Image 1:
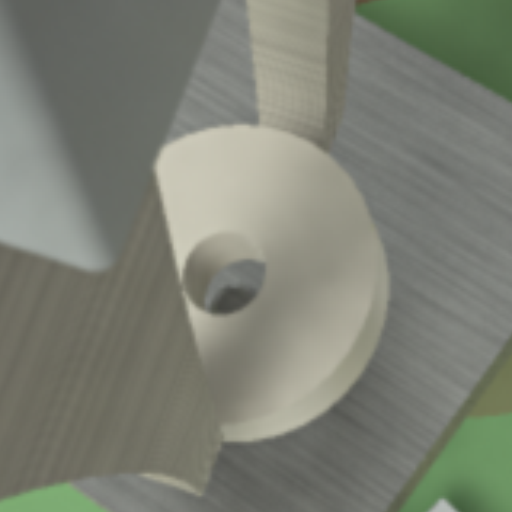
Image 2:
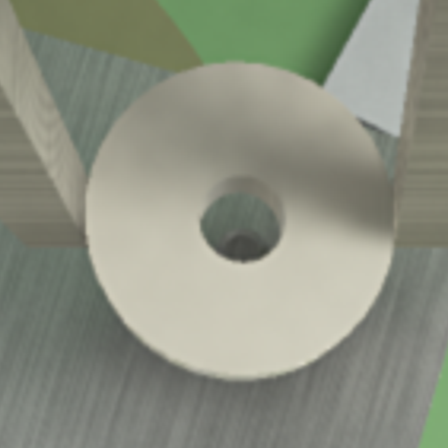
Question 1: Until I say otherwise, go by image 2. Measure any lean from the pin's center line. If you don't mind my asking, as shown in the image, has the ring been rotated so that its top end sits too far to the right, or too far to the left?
Its top end sits 5° too far to the right.
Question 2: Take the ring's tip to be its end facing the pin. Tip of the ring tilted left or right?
Left
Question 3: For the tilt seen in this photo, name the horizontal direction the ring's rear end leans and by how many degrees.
Right, 5°
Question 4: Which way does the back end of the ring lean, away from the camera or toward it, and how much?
Toward the camera, 7 degrees.
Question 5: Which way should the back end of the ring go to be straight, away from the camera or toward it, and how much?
Away from the camera, 7 degrees.
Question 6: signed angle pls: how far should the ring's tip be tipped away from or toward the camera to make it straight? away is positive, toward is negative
-7°
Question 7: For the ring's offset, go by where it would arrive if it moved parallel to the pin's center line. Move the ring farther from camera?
No
